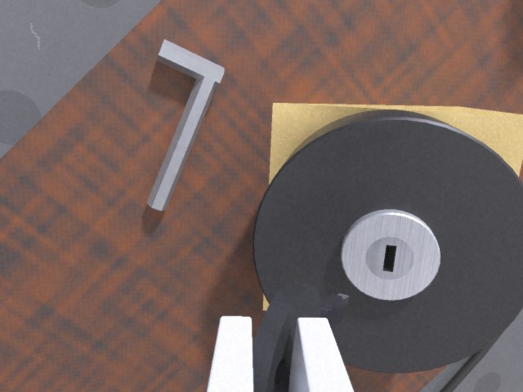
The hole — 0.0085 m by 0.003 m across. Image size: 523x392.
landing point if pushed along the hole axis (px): [344, 256]
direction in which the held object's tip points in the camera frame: [0.44, -0.01, 0.90]
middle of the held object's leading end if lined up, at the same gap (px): [399, 302]
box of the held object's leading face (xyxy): [338, 293, 349, 305]
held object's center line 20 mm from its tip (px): [318, 322]
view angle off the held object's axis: 20°
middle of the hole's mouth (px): [389, 258]
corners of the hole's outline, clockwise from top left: [386, 244], [396, 245], [392, 272], [382, 270]
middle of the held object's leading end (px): [343, 299]
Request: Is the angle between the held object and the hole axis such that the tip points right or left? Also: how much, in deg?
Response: 12° right
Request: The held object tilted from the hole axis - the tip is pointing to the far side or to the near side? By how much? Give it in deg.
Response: 16° to the far side
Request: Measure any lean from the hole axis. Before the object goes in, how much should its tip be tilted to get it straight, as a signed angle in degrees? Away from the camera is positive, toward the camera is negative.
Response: -16°
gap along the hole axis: 25.8 mm
